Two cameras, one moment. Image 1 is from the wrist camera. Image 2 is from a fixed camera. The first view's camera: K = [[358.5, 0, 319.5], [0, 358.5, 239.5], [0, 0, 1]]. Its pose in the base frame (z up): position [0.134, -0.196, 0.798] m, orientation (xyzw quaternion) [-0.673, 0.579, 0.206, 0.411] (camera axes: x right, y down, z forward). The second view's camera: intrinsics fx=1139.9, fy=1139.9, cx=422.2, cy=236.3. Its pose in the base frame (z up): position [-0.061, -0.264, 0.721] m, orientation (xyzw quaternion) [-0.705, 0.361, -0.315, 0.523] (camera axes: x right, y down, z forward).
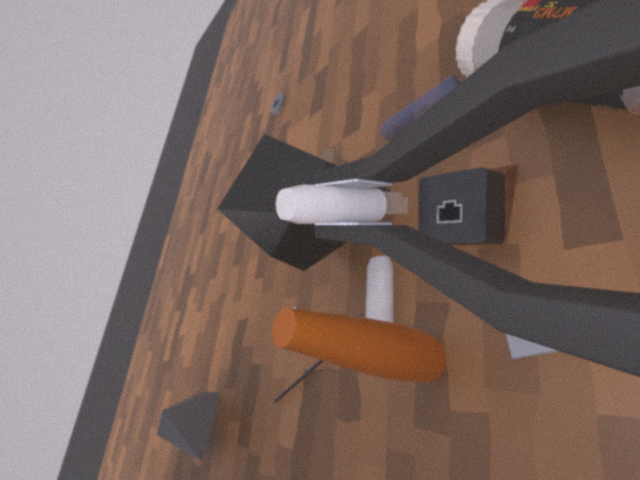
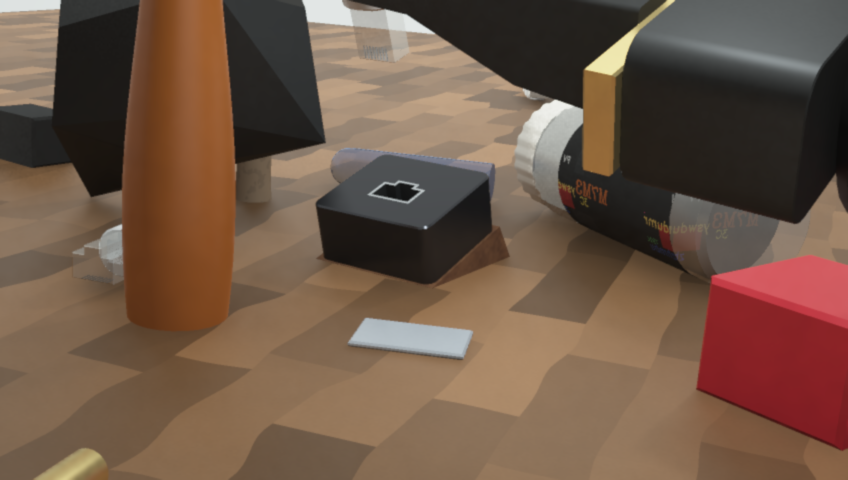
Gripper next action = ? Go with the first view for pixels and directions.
Swing the grasped piece's tail end 4 degrees up in the image, pivoting on its leading end. Turn it 2 degrees counterclockwise, as seen from its tail end. Move the grasped piece 0.7 mm down in the image and 0.9 mm away from the camera. Then guide it straight in.
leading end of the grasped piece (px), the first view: (397, 205)
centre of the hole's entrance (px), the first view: (449, 213)
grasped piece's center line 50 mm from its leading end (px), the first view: (298, 204)
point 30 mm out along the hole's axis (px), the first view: (410, 209)
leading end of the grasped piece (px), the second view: (384, 56)
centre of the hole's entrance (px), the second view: (396, 192)
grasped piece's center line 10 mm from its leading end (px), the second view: (377, 19)
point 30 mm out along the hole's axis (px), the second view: (384, 91)
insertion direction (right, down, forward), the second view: [0.09, 0.87, 0.48]
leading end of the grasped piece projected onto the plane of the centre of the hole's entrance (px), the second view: (400, 192)
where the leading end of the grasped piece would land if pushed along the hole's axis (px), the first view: (451, 212)
